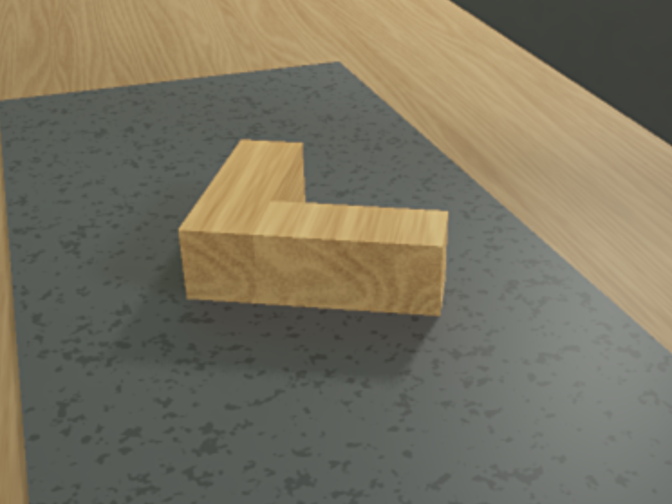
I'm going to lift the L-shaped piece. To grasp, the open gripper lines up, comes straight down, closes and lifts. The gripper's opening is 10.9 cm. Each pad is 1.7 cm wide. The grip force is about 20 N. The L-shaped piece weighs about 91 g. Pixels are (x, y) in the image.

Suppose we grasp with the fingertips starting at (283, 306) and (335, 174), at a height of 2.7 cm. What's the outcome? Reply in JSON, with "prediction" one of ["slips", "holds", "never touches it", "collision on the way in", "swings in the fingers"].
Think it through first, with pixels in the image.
Way in: clear.
The fingers overlap it by 0.4 cm from their tips.
Width at the pads: 2.9 cm
Once gripped, the pads press on it head-on.
Weight: about 91 g
Center of mass: (293, 232), 2.2 cm horizontally from the middle of where it's gripped
The pads can hold that.
Answer: {"prediction": "holds"}
